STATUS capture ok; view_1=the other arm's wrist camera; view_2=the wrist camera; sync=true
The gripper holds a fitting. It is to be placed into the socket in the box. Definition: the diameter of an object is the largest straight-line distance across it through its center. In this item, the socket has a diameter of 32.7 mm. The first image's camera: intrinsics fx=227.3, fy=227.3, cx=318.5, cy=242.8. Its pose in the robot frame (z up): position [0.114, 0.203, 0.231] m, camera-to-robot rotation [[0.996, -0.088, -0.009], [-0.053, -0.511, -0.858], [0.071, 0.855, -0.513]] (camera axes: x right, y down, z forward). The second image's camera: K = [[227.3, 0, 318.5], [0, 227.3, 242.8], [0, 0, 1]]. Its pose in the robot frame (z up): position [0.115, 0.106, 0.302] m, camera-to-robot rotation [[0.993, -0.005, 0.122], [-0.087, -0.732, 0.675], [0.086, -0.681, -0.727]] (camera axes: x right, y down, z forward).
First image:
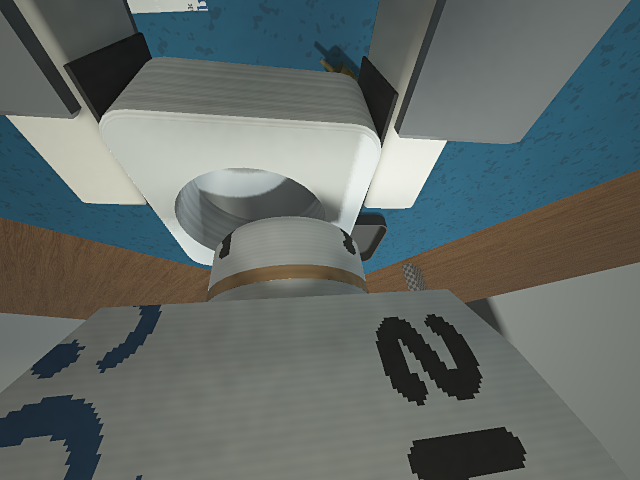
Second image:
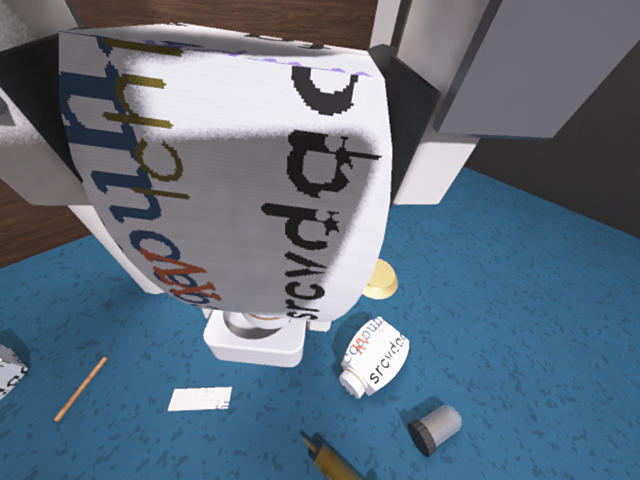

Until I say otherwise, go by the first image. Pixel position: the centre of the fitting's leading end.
[289, 257]
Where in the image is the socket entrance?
[256, 225]
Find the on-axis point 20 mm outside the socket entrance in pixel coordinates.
[247, 312]
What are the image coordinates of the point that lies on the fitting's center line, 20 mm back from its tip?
[292, 360]
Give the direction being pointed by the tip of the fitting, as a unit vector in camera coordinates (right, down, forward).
[-0.09, -0.84, 0.53]
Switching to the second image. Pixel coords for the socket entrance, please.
[258, 305]
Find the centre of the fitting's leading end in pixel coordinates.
[273, 298]
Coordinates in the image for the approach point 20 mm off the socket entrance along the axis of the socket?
[253, 281]
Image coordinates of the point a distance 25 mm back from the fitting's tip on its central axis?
[271, 263]
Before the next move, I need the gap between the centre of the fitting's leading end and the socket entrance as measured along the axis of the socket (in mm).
8.4
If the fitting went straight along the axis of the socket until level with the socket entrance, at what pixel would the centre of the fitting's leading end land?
[274, 307]
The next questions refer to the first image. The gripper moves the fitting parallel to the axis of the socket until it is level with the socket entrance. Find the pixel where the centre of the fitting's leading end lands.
[289, 226]
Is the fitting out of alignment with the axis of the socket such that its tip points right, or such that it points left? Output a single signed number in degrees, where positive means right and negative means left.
-1
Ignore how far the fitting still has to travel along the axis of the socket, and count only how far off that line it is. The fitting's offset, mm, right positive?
7.6 mm
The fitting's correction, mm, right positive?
-7.6 mm
